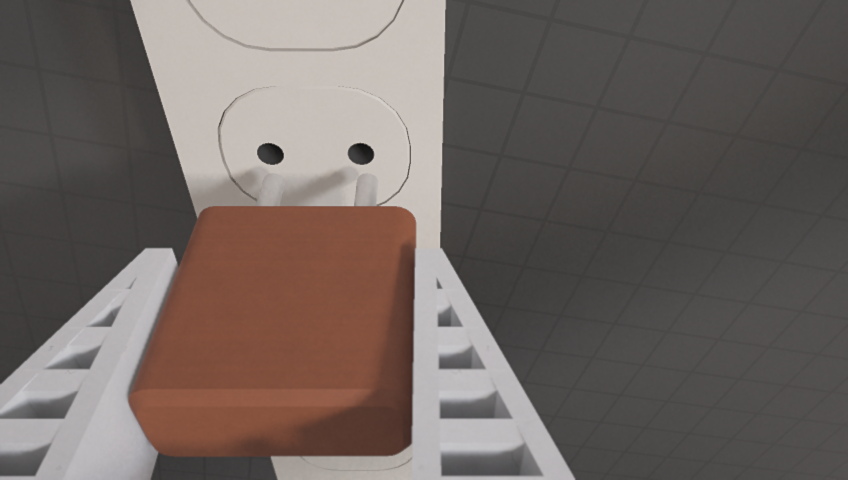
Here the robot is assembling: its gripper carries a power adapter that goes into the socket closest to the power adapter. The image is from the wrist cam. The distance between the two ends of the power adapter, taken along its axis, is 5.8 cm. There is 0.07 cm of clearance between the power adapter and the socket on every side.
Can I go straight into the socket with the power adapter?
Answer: No. Shift the power adapter 2 mm left and 1 mm towards the camera. Then guide it straight in.
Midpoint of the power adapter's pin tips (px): (321, 180)
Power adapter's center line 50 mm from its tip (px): (282, 385)
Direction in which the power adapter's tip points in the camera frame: [0.00, -0.68, 0.73]
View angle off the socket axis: 36°
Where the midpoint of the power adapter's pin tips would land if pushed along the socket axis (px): (324, 160)
